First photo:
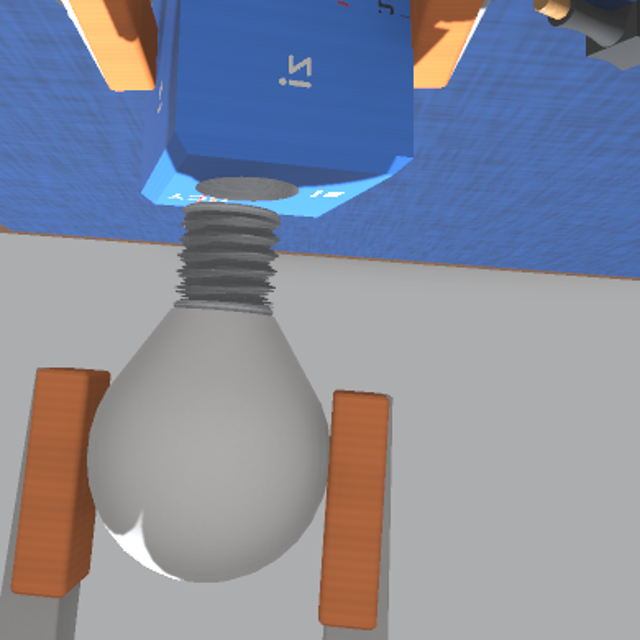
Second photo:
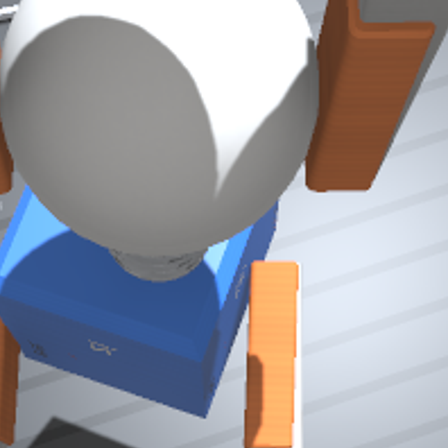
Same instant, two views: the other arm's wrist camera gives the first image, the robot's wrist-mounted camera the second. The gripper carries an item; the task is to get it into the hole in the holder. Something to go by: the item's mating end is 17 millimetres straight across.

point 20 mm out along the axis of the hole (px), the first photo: [244, 302]
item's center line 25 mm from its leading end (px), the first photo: [218, 362]
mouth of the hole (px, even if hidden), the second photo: [150, 208]
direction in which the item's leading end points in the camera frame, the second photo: [0.02, 0.24, 0.97]
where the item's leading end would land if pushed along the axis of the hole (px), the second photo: [160, 247]
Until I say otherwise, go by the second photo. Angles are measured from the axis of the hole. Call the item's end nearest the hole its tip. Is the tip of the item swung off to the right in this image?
No.
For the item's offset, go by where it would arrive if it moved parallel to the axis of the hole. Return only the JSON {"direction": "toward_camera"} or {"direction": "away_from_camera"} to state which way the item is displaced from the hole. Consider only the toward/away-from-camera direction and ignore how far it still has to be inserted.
{"direction": "toward_camera"}
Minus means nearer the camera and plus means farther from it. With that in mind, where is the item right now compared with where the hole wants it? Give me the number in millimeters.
-7.0 mm
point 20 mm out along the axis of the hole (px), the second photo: [140, 149]
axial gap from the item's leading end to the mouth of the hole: 5.4 mm
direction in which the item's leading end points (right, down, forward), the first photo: [0.08, -0.99, 0.14]
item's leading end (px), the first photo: [232, 211]
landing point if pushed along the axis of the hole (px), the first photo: [233, 180]
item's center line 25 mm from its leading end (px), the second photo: [158, 154]
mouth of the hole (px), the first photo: [247, 189]
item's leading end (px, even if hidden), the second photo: [158, 234]
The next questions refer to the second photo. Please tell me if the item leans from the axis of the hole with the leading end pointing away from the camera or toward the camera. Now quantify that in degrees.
0.7 degrees toward
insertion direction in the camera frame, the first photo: [0.02, -0.99, 0.16]
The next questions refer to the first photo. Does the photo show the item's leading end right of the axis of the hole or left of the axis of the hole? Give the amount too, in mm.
2.5 mm left
